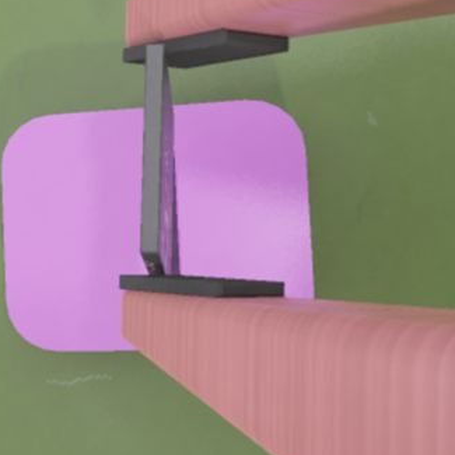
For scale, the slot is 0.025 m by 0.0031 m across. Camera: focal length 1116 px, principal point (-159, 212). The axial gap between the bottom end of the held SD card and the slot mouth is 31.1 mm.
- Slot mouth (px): (168, 226)
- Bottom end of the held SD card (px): (164, 203)
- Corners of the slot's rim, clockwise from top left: (154, 152), (174, 150), (181, 302), (161, 303)
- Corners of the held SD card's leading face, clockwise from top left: (159, 119), (174, 119), (170, 289), (154, 289)
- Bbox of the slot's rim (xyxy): [154, 150, 181, 303]
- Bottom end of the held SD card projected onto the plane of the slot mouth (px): (173, 219)
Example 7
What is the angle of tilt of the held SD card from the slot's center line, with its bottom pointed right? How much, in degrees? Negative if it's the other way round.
0
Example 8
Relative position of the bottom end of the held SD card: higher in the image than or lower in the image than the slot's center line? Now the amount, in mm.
1.2 mm higher
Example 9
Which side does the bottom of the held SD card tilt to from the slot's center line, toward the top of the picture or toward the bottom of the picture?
Down
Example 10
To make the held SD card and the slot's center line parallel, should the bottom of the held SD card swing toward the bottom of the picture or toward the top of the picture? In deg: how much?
7° up
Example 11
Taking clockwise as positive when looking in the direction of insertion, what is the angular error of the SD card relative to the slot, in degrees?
4°
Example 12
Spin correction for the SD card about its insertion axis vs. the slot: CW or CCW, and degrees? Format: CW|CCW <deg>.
CCW 4
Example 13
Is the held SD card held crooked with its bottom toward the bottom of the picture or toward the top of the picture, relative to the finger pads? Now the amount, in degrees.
10° down
